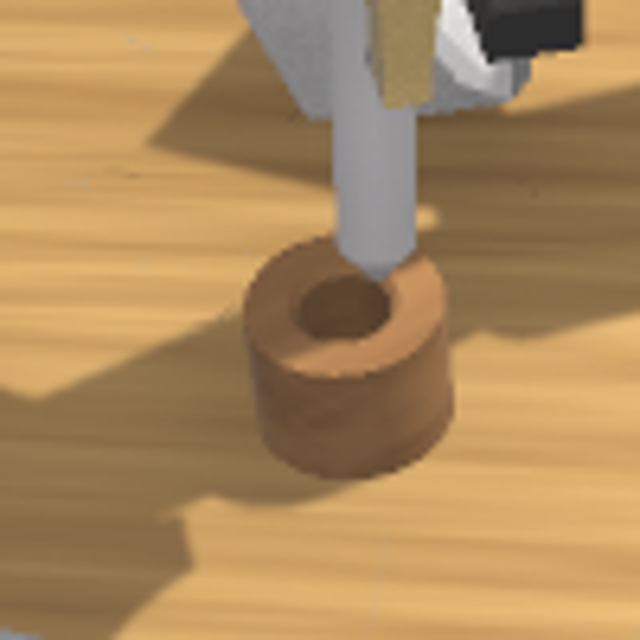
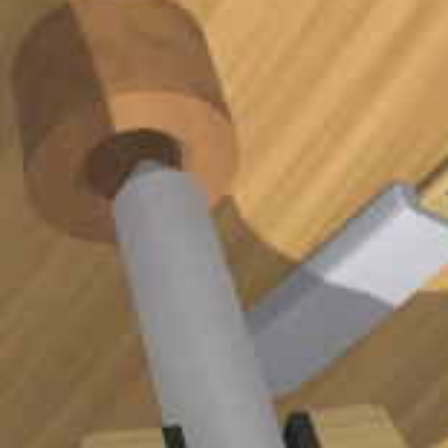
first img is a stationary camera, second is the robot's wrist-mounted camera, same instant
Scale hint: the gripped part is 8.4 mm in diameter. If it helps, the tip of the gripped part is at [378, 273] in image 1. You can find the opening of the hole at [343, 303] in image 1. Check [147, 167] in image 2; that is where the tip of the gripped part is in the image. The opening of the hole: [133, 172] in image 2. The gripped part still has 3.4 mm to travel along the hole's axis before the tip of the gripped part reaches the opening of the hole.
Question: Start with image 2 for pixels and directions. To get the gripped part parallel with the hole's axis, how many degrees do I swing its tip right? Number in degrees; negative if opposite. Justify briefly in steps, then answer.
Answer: Tip at [147, 167]
30 mm back along its center line: [218, 416]
If it were straight, that would be at [207, 428]
The difference has a component of 13.2 px right
At about 13.02 px/mm, that's 13.2 / 13.02 = 1.0 mm
Its back end leans asin(1.0 / 30) = 2° that way, so its tip points left
=> 2

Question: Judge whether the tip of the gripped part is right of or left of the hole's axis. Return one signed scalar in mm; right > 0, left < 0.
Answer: 1.3

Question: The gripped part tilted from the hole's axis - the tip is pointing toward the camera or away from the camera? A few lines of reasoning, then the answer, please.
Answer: Tip at [147, 167]
30 mm back along its center line: [218, 416]
If it were straight, that would be at [207, 428]
The difference has a component of 8.7 px toward the camera
At about 6.57 px/mm, that's 8.7 / 6.57 = 1.3 mm
Its back end leans asin(1.3 / 30) = 2° that way, so its tip points away from the camera
=> away

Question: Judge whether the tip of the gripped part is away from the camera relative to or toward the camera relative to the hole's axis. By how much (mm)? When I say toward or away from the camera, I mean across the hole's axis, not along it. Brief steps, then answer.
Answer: Image 2: tip at [147, 167], hole at [133, 172]
Image 1: tip at [378, 273], hole at [343, 303]
Let g be the gap along the axis, d the offset away from image 2's camera, and s the offset to the right in image 2
s ≈ 1.3 mm
In image 2 it looks -0.1 mm out along the axis: 0.73 g + 0.69 d = -0.1
In image 1 it looks 2.6 mm out along the axis: 0.71 g - 0.29 d - 0.64 s = 2.6
Solving: g = 3.3 mm, d = -3.7 mm
=> 3.7 mm toward

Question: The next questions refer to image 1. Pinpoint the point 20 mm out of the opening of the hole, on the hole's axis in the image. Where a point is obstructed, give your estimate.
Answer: [327, 163]

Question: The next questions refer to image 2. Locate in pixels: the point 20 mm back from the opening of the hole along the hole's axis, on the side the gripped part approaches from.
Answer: [169, 330]

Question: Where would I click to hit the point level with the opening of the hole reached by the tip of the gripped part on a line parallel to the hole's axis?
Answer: [141, 143]

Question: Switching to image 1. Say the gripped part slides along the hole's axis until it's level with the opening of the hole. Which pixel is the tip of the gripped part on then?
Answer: [380, 296]

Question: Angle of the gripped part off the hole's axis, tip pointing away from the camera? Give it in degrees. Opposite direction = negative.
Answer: 1
